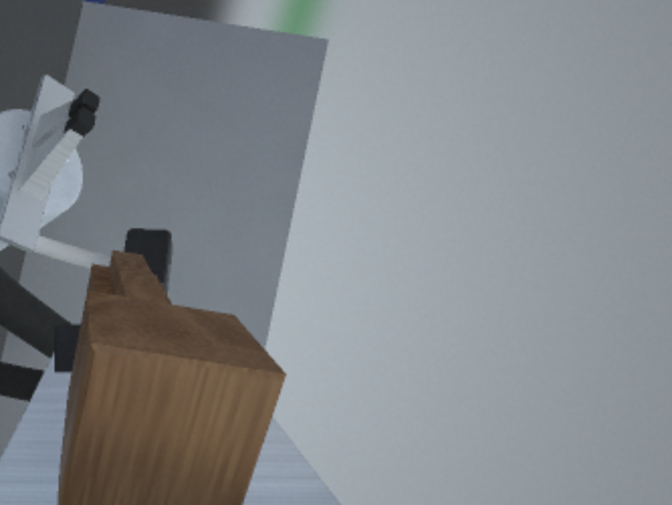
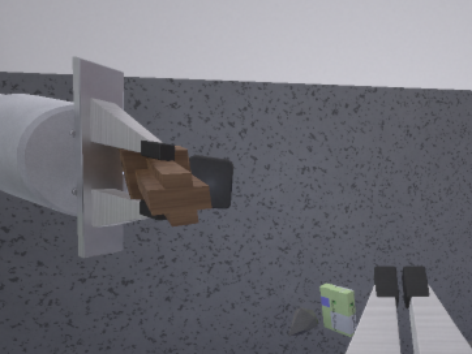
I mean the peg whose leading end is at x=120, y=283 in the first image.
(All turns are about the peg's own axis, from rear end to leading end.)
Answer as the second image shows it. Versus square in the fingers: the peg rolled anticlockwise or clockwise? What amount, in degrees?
10° anticlockwise
